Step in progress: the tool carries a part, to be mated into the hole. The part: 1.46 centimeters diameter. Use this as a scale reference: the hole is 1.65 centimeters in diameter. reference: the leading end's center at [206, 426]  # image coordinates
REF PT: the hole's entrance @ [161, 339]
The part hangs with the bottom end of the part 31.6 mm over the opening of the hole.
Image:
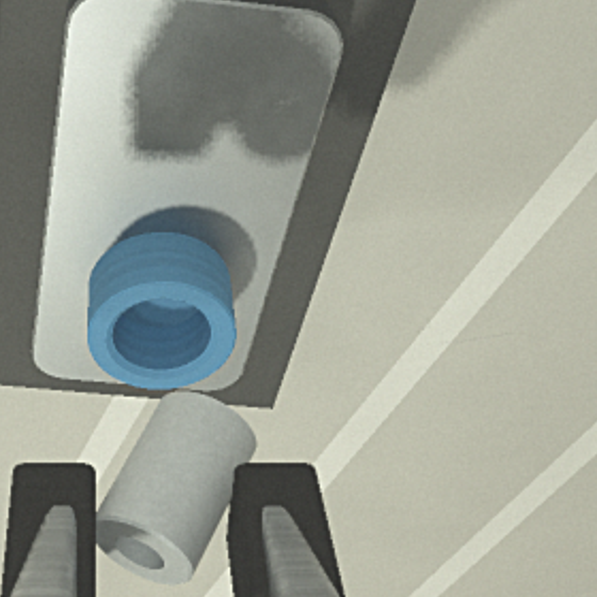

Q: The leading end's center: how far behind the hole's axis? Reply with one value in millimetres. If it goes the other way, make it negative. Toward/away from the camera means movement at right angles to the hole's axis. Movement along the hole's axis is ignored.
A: -13.4

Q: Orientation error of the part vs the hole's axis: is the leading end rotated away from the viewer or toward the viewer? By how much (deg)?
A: Toward, 7°

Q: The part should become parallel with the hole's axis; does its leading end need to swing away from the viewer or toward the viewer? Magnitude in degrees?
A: Away, 7°

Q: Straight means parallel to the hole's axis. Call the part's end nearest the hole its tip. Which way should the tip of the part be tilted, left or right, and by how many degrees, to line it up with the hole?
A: Left, 28 degrees

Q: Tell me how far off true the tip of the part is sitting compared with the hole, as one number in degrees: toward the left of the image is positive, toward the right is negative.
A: -28°

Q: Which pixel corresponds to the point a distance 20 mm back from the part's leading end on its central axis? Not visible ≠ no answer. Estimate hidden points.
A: [143, 545]

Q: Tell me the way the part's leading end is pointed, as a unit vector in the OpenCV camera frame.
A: [0.45, -0.74, 0.50]

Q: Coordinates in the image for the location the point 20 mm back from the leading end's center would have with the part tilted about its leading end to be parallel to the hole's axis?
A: [217, 547]

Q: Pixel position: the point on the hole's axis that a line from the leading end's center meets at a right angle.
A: [169, 489]

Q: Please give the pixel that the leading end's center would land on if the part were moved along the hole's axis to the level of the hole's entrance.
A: [194, 276]
